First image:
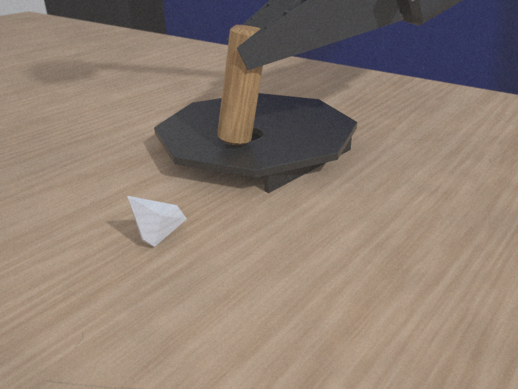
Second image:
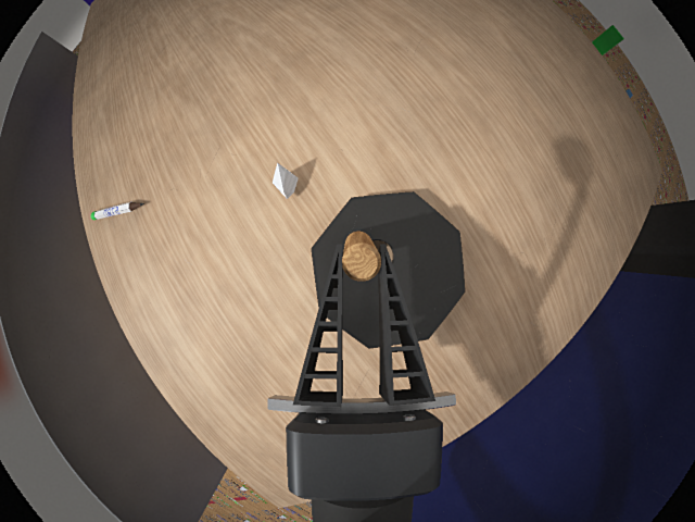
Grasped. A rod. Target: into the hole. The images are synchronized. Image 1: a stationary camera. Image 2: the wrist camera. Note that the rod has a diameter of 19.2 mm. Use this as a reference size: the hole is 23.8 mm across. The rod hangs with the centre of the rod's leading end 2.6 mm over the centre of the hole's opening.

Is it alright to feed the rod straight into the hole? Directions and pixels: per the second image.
No. Tilt the rod's back end 10° toward the top of the picture, pivoting on its tip. Move the rod 14.2 mm right and 8.7 mm toward the bottom of the picture. Then slide it straight in.
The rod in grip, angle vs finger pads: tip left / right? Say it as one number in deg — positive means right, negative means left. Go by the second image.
1
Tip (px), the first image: [233, 140]
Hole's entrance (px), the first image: [242, 133]
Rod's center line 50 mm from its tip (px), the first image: [246, 49]
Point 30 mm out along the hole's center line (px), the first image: [240, 83]
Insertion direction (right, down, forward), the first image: [0.03, 0.87, 0.49]
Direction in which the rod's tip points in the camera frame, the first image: [-0.15, 0.88, 0.45]
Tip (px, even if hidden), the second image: [358, 244]
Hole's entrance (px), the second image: [377, 256]
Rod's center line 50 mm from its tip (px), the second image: [361, 258]
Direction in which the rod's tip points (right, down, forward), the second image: [0.02, -0.22, 0.98]
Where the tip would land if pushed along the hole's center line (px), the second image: [358, 244]
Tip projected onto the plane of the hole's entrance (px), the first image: [234, 144]
